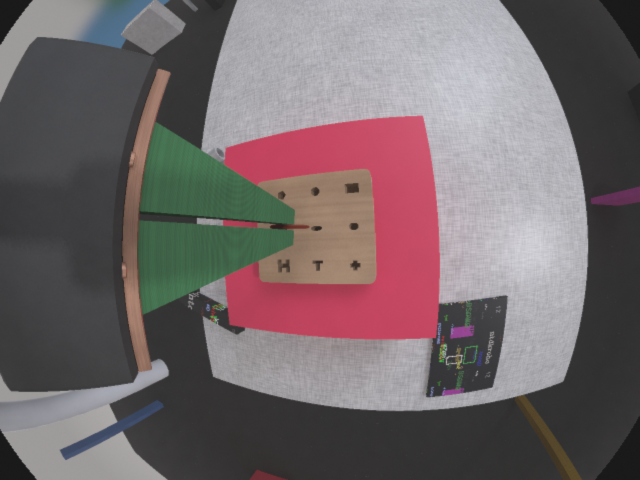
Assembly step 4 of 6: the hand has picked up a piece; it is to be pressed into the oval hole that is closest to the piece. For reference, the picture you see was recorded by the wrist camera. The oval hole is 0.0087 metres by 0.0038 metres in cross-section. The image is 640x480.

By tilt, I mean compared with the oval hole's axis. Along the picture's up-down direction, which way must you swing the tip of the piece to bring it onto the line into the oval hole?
Downward
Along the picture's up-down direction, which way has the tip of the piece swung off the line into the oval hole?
Upward
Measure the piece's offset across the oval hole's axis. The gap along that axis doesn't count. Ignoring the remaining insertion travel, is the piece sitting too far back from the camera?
Yes.
